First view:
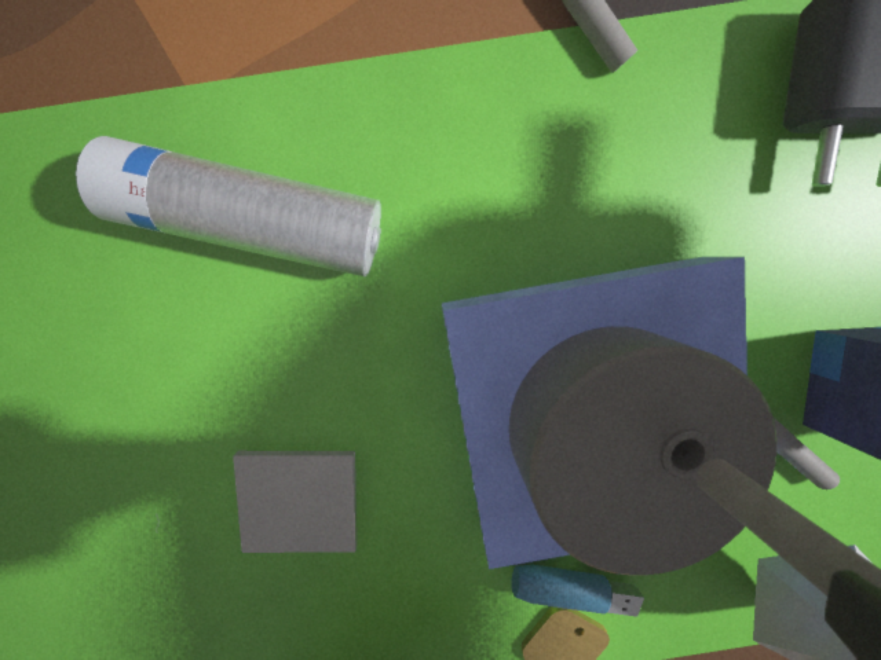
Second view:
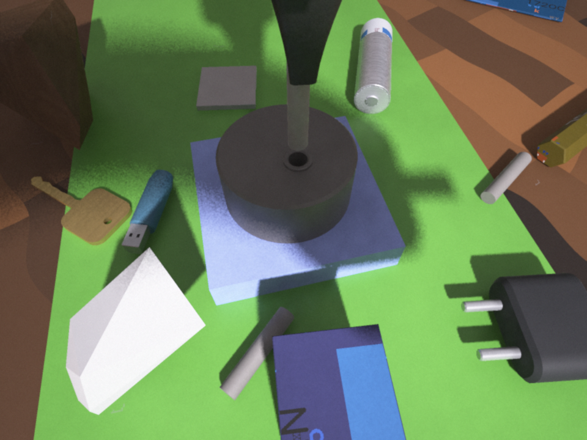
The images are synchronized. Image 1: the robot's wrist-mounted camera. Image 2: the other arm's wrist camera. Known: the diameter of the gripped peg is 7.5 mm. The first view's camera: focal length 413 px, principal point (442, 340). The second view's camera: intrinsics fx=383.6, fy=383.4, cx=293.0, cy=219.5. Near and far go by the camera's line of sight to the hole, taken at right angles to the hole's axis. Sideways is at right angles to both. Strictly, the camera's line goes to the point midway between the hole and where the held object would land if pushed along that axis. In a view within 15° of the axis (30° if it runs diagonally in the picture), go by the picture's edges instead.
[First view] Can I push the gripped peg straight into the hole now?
Yes. It's lined up and straight, so slide it straight in.
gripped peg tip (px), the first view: (714, 475)
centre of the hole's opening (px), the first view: (689, 456)
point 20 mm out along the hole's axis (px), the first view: (759, 510)
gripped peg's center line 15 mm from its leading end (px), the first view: (773, 521)
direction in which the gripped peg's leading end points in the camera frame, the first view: [-0.04, -0.21, 0.98]
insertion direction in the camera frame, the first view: [-0.04, -0.21, 0.98]
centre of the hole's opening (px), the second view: (298, 158)
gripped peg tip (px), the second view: (297, 143)
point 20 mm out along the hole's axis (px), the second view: (298, 119)
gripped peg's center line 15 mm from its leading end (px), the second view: (298, 112)
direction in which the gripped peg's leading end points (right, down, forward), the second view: [0.00, 0.55, 0.83]
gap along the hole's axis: 8.0 mm
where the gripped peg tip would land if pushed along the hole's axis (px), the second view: (297, 158)
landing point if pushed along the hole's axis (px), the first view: (690, 456)
